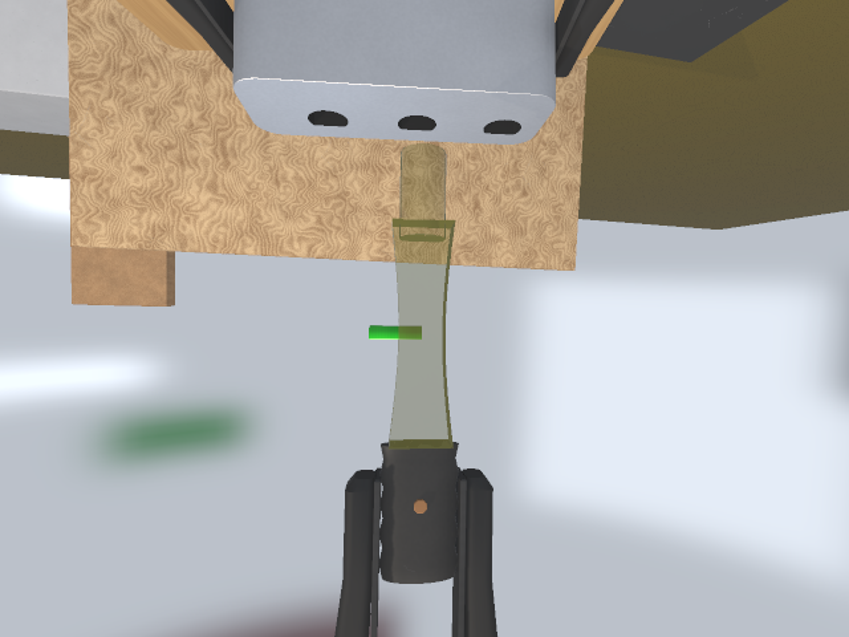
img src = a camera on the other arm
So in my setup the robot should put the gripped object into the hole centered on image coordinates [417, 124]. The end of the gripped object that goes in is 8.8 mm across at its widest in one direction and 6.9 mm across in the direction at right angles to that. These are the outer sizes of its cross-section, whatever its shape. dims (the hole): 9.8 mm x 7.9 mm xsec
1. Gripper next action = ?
Move the gripped object 1.4 mm left and 27.1 mm to the far side. Then push it straight in.
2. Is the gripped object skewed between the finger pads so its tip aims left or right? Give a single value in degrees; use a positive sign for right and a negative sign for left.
-1
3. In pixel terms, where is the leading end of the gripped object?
(423, 152)
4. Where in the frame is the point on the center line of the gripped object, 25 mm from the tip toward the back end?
(421, 282)
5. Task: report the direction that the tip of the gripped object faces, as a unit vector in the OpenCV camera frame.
[0.01, -1.00, 0.03]
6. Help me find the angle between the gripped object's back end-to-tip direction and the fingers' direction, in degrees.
1
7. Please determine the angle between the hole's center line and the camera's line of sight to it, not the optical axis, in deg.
64
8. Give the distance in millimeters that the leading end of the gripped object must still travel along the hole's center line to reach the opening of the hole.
18.4 mm
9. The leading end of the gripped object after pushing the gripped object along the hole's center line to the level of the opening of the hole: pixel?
(423, 58)
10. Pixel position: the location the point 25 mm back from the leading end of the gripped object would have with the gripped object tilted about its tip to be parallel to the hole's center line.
(423, 282)
